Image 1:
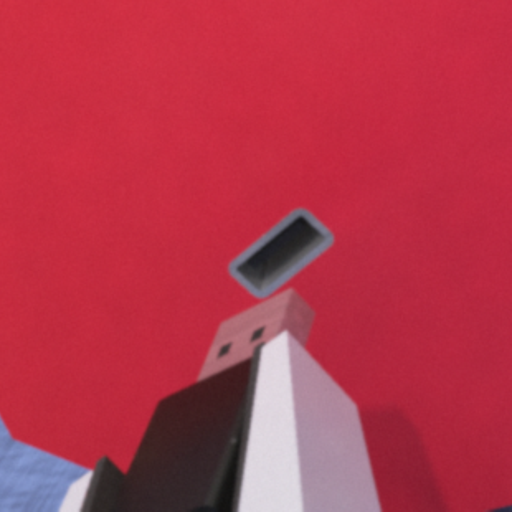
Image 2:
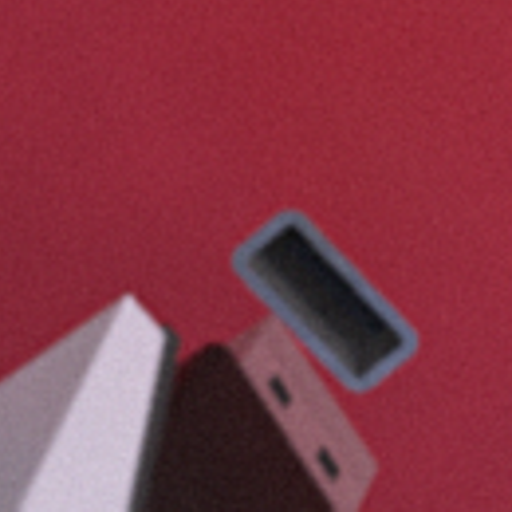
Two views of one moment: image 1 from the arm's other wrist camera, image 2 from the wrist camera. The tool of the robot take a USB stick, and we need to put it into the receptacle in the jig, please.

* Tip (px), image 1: (267, 317)
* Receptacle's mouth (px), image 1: (280, 253)
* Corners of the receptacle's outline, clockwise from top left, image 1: (234, 268), (301, 214), (327, 238), (260, 292)
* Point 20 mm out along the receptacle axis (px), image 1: (259, 361)
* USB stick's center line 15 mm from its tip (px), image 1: (228, 425)
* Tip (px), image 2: (301, 405)
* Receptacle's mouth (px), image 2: (325, 301)
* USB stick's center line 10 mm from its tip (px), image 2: (255, 478)
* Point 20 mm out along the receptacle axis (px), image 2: (284, 478)
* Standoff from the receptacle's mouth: 12.5 mm
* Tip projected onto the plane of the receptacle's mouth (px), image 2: (325, 301)
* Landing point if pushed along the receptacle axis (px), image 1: (280, 253)
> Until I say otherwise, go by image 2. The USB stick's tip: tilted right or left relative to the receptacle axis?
Right
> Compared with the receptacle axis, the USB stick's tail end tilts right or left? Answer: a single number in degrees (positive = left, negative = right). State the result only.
10
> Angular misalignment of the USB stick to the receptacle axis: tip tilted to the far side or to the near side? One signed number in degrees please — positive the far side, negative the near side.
7
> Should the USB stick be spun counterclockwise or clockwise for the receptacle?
Counterclockwise
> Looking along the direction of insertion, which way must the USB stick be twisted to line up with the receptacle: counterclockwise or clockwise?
counterclockwise
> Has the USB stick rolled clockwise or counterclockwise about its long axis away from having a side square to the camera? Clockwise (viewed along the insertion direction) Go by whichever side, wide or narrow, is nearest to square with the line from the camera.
Clockwise
